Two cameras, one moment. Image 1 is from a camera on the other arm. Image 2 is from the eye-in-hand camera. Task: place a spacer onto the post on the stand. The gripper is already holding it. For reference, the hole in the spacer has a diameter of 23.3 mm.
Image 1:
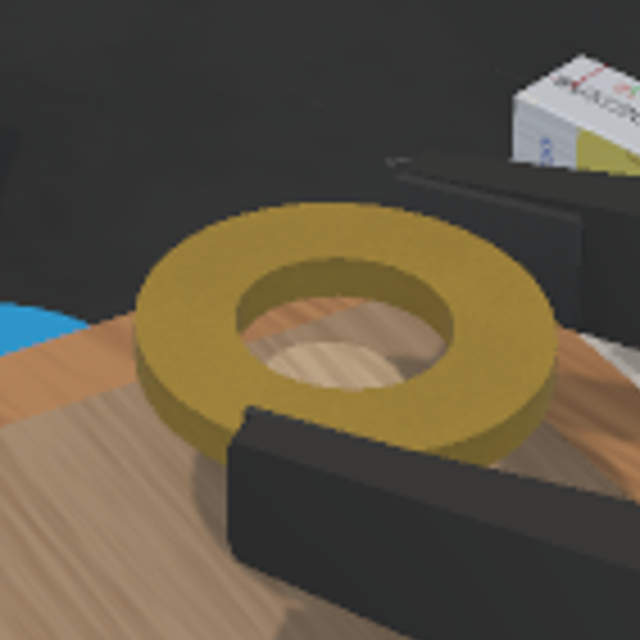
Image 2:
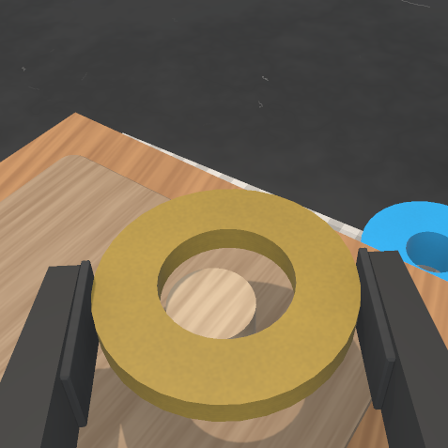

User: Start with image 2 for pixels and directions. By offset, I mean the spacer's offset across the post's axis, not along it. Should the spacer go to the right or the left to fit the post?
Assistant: It should go to the left.
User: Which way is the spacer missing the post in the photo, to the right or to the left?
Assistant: It's missing it to the right.
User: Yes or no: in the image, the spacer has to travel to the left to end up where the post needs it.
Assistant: Yes
